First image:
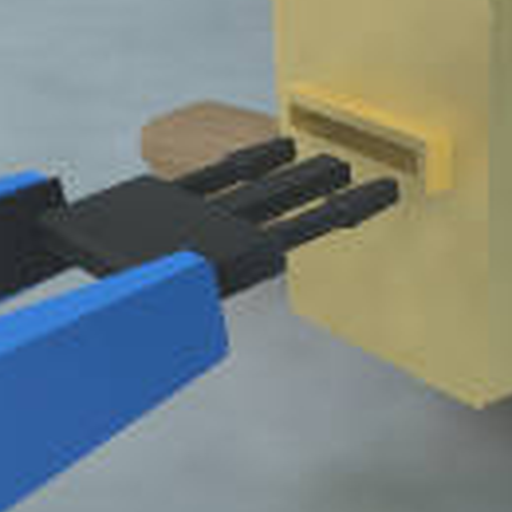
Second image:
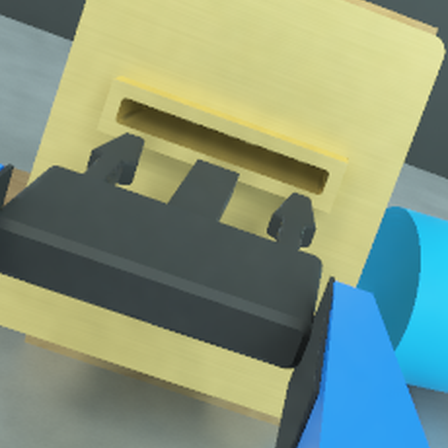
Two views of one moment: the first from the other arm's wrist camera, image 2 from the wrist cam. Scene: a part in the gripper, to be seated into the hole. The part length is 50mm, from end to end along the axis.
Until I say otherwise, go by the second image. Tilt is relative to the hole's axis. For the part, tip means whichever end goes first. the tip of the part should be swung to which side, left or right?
left
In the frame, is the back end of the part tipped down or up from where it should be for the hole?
down
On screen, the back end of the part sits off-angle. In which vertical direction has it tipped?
Down
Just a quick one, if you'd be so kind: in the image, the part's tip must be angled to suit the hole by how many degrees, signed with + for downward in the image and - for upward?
+7°
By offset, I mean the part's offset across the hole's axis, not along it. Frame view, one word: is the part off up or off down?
down
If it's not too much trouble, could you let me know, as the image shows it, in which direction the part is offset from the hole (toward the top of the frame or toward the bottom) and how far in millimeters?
Toward the bottom of the frame, 4.6 mm
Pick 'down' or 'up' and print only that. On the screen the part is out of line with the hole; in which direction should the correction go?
up
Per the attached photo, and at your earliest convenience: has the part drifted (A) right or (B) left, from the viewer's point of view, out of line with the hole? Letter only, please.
B
